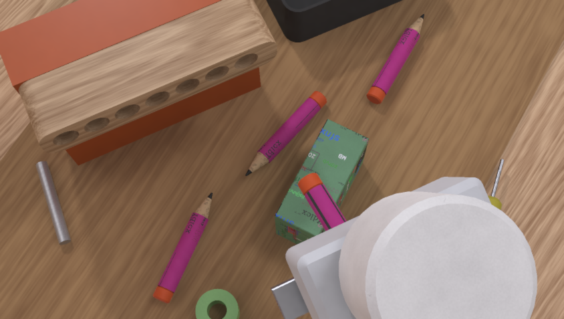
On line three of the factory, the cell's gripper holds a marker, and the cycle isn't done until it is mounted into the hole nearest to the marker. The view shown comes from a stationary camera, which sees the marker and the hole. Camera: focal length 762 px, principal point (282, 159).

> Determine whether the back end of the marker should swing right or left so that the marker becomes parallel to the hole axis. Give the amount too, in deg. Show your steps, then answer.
Leading end at (306, 178)
30 mm back along its center line: (331, 219)
If it were straight, that would be at (328, 221)
The difference has a component of 4.1 px right
At about 1.66 px/mm, that's 4.1 / 1.66 = 2.5 mm
Its back end leans asin(2.5 / 30) = 5° that way, so its leading end points left
So: left, 5°
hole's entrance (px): (246, 61)
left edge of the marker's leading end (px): (298, 183)
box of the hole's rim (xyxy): [234, 53, 257, 68]
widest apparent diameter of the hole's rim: 26 px
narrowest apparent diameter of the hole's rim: 11 px
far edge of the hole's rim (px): (248, 66)
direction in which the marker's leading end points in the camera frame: [-0.50, -0.82, 0.29]
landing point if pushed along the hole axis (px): (247, 60)
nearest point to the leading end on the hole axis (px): (305, 178)
